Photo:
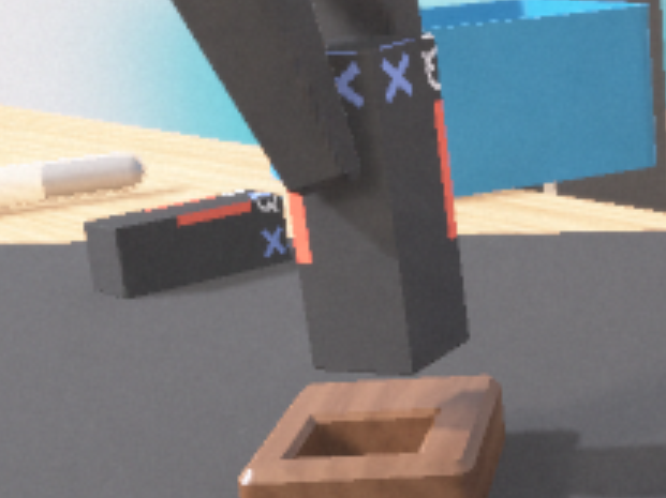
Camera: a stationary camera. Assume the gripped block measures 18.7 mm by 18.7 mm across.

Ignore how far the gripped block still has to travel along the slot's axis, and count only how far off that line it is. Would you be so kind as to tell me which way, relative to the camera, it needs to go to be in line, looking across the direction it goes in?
Toward the camera
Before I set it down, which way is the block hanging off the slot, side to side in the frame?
Right
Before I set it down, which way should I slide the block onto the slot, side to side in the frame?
Left
